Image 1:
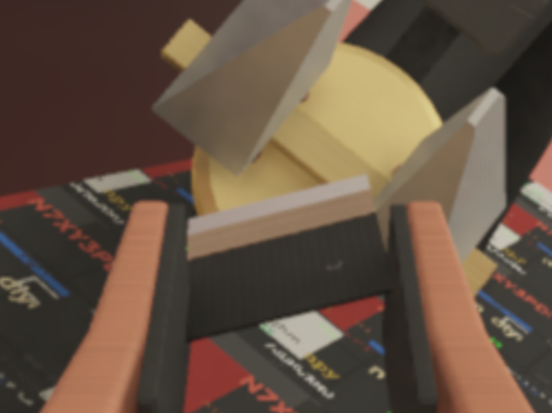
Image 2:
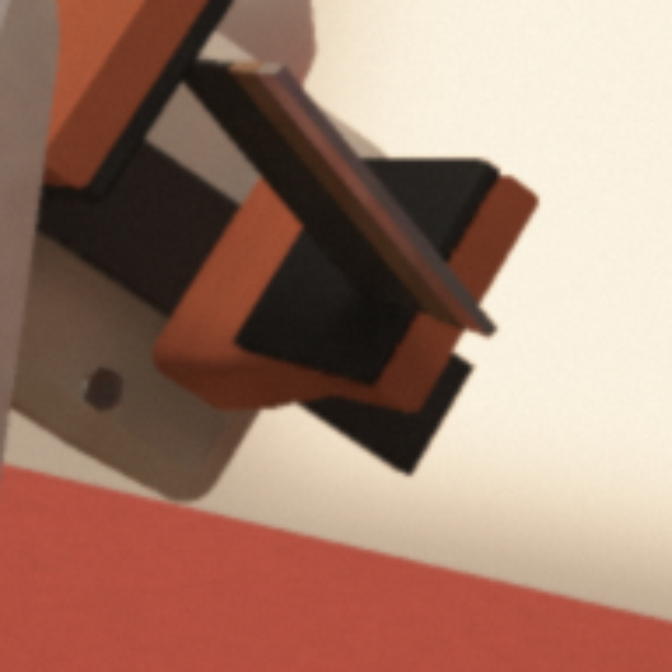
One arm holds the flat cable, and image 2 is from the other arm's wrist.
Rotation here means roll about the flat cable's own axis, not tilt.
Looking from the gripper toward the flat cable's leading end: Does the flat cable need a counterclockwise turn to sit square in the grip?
no

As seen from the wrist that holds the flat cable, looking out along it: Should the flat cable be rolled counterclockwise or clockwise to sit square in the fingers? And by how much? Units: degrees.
clockwise, 15°

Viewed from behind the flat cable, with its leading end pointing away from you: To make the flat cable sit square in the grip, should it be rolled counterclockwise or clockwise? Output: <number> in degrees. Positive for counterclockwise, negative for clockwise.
-15

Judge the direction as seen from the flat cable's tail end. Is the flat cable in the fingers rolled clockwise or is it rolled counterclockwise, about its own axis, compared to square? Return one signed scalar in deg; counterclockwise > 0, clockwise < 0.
15
